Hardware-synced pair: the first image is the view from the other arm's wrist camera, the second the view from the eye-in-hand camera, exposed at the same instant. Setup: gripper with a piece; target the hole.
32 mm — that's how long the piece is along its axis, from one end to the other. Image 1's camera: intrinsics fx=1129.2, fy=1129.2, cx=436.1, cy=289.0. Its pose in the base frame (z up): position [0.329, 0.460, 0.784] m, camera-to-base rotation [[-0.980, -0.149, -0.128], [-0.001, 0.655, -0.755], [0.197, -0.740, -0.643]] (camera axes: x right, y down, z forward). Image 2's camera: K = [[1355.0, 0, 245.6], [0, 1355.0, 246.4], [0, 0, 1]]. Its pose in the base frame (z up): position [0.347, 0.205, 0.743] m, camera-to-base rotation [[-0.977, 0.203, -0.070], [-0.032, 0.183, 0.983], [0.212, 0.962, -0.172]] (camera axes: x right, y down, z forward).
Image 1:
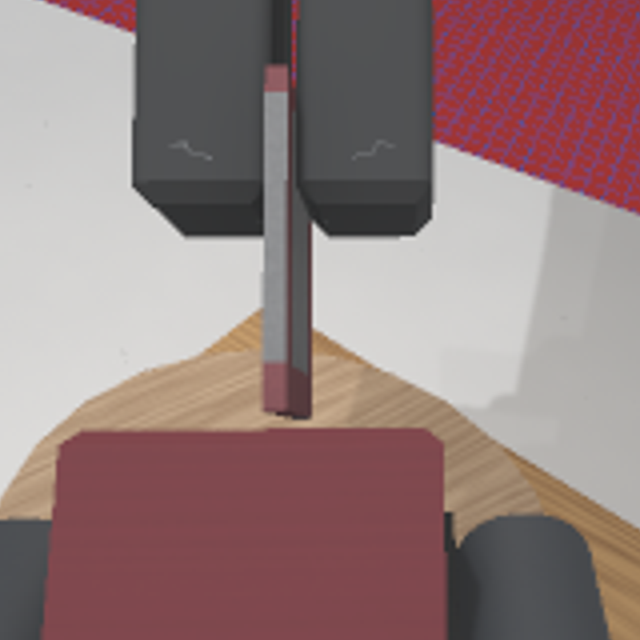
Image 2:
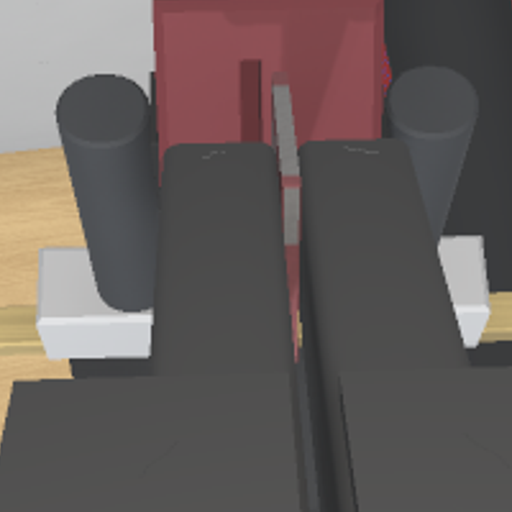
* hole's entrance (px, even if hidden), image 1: (252, 458)
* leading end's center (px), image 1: (289, 416)
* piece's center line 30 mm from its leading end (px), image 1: (291, 123)
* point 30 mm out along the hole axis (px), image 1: (262, 172)
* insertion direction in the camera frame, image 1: [0.01, 0.96, -0.28]
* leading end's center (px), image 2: (278, 153)
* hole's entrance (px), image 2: (252, 147)
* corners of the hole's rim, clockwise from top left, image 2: (240, 61), (260, 60), (263, 230), (244, 230)
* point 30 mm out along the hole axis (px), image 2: (259, 227)
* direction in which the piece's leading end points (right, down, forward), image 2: [-0.02, -0.51, 0.86]
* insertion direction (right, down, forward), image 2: [-0.02, -0.38, 0.92]
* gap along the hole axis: 4.2 mm
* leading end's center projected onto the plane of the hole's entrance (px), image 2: (277, 143)
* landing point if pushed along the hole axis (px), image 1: (287, 458)
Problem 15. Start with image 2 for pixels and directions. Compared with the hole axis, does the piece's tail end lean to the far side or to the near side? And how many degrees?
far side, 8.1°
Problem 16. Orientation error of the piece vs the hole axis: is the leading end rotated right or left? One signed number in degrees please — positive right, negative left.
1.0
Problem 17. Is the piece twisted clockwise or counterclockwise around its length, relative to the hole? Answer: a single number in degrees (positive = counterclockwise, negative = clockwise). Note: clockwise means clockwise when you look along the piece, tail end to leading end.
-0.7
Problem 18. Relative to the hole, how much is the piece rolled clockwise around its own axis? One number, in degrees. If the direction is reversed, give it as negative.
0.7
